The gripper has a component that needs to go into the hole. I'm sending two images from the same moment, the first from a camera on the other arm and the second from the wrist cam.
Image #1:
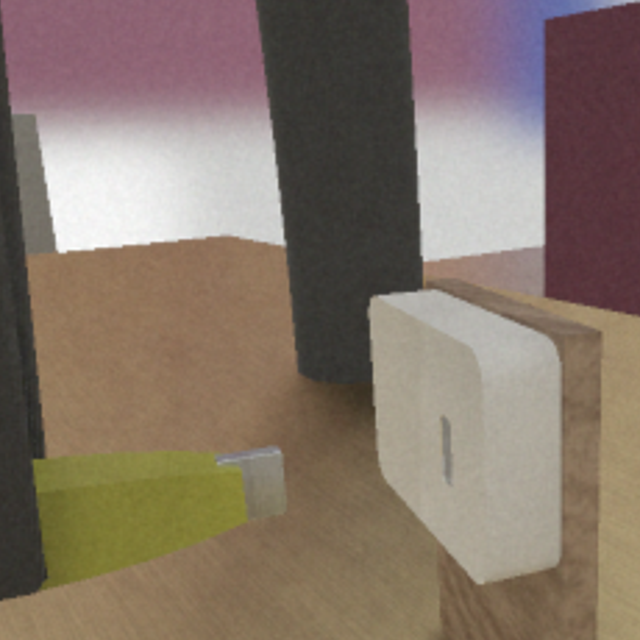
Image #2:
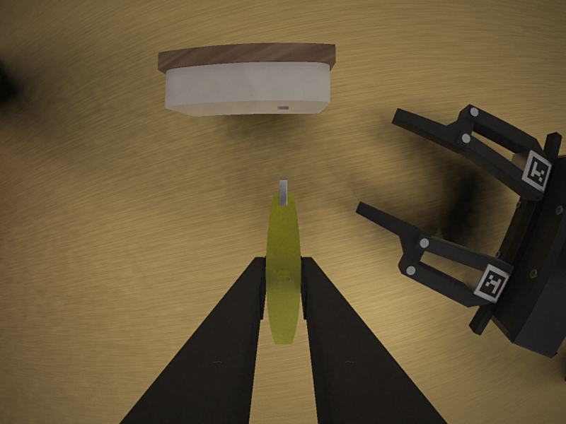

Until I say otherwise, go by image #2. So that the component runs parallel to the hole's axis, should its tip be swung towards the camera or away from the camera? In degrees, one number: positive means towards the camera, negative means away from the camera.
0
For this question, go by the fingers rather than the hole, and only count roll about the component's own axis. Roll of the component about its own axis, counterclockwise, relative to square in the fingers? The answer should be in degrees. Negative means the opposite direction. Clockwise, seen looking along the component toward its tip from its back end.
0
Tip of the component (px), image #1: (282, 479)
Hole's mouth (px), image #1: (446, 450)
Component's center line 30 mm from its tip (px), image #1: (66, 517)
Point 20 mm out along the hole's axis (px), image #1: (324, 472)
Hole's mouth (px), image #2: (283, 108)
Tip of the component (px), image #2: (283, 178)
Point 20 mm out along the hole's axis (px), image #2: (283, 161)
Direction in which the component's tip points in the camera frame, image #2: [0.00, -0.97, -0.23]
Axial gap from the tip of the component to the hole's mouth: 26 mm
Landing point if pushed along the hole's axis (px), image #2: (283, 108)
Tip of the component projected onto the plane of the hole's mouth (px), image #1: (446, 450)
